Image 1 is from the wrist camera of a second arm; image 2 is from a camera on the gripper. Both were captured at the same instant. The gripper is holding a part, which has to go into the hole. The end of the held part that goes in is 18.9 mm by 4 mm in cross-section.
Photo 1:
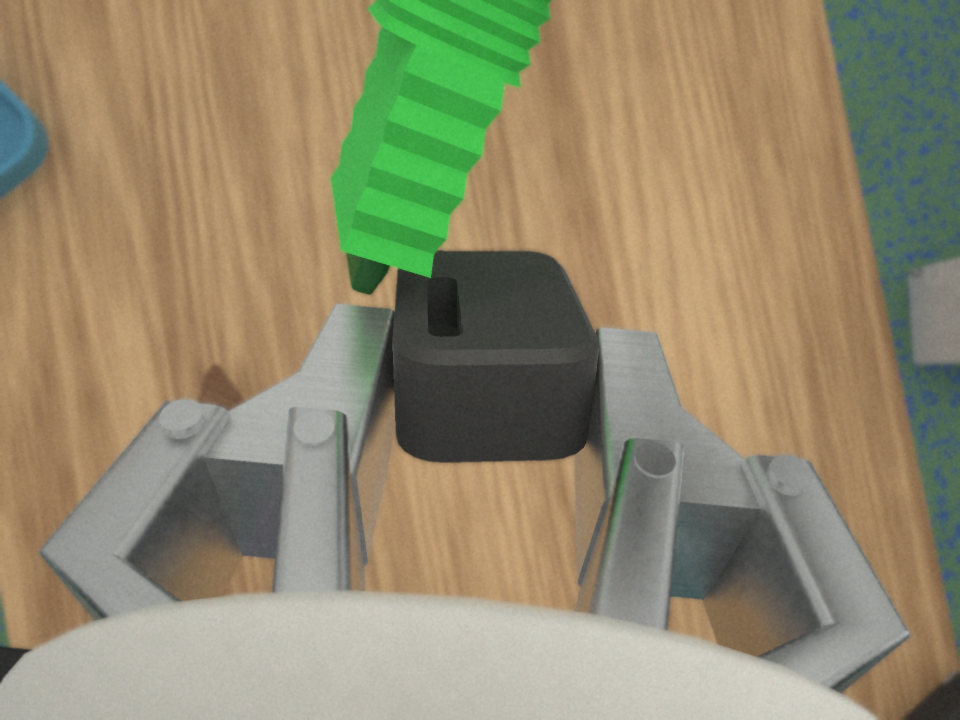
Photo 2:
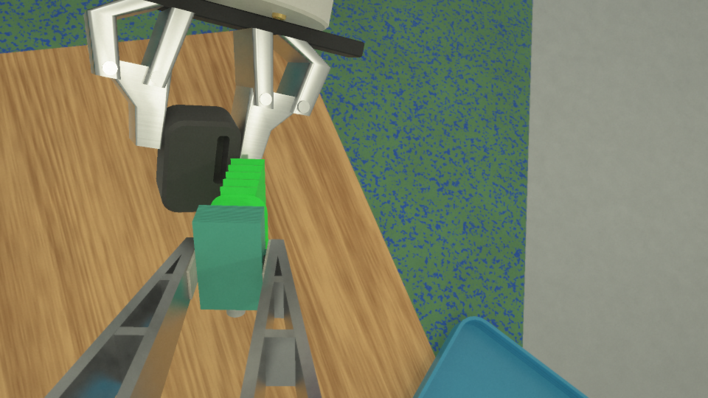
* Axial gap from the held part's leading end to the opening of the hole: 1.0 mm
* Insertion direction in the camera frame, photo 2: [-0.38, -0.50, 0.78]
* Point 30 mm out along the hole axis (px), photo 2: (241, 201)
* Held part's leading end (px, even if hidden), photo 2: (251, 184)
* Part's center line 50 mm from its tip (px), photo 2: (232, 258)
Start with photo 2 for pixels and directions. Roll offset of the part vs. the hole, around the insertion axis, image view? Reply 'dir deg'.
ccw 9
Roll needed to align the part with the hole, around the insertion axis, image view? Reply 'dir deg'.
cw 9
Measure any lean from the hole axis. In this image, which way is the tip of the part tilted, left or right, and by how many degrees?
Right, 19 degrees
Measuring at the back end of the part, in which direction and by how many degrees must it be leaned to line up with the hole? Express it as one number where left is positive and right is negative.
-19°
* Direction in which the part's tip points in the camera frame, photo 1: [-0.39, 0.82, 0.42]
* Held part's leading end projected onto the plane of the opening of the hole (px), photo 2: (251, 183)
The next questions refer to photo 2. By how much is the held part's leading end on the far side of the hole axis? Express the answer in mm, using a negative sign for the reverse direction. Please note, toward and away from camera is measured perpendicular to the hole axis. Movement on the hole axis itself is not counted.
14.4
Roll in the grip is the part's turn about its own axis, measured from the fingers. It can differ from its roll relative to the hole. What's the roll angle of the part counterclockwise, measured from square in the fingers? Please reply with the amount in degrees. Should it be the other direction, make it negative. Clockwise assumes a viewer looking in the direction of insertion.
0
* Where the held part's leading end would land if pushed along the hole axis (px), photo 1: (358, 277)
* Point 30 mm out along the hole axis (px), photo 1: (444, 69)
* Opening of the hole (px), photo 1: (443, 304)
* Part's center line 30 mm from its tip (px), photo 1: (433, 68)
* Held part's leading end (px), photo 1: (358, 271)
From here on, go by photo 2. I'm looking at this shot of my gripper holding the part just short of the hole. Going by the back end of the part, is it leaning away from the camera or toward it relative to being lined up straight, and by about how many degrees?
Toward the camera, 11°
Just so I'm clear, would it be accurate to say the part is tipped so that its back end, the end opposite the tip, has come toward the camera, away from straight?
Yes
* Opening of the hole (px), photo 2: (221, 160)
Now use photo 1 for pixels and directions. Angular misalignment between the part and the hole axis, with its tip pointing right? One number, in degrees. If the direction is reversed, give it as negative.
-22
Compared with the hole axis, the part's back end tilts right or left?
Right
